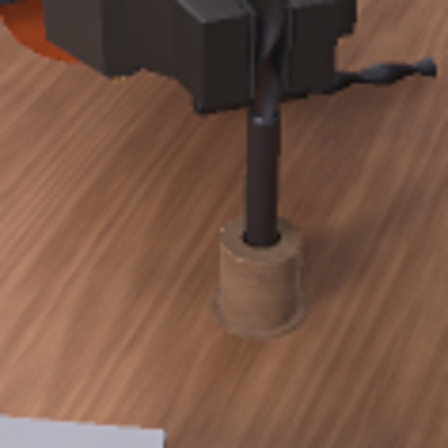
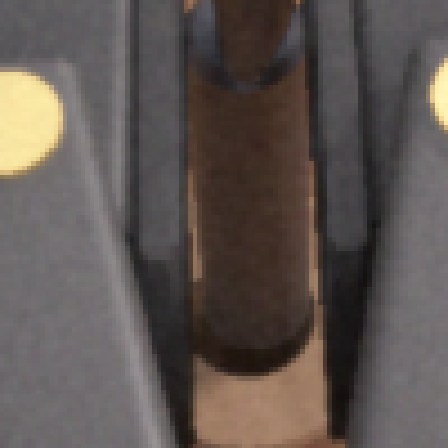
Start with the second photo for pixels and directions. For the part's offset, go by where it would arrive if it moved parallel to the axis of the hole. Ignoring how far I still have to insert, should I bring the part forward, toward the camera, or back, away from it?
I should bring it forward.
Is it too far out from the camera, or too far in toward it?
Too far out from the camera, 0.6 mm.
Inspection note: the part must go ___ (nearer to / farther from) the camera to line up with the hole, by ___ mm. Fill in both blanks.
Nearer to, 0.6 mm
